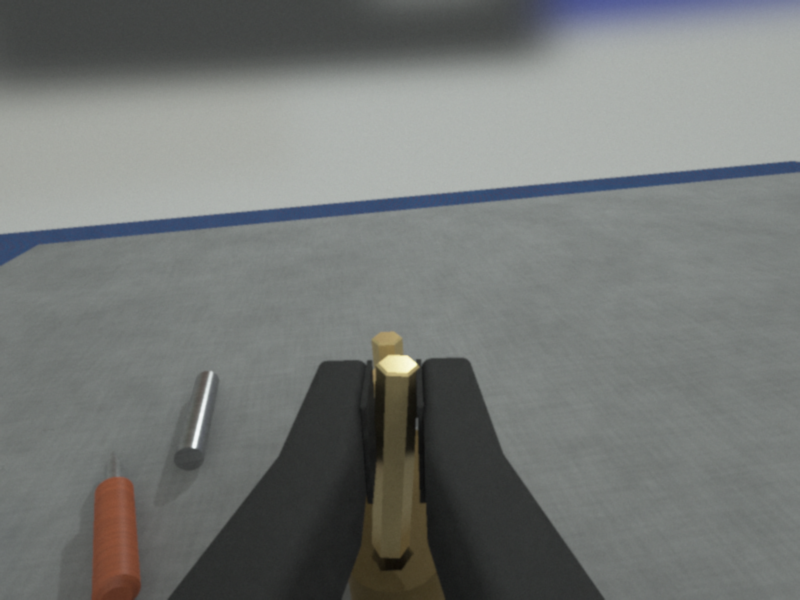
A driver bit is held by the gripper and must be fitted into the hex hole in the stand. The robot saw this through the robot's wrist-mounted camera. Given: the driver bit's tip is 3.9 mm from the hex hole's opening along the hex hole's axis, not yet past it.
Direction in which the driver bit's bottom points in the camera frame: [-0.04, 0.92, 0.39]
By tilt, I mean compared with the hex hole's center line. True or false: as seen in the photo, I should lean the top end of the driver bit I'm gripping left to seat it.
True
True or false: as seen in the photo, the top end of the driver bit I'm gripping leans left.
False
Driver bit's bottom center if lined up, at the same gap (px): [390, 541]
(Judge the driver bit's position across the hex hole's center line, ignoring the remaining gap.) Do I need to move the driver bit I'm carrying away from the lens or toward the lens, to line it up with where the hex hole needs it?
I need to move it away from the lens.
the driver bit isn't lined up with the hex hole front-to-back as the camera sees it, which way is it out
forward, toward the camera
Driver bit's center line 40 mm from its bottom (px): [396, 397]
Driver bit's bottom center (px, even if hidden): [390, 545]
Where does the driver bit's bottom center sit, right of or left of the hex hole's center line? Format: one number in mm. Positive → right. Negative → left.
0
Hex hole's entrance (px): [391, 554]
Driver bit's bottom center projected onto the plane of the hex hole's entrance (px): [391, 558]
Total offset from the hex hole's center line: 1 mm
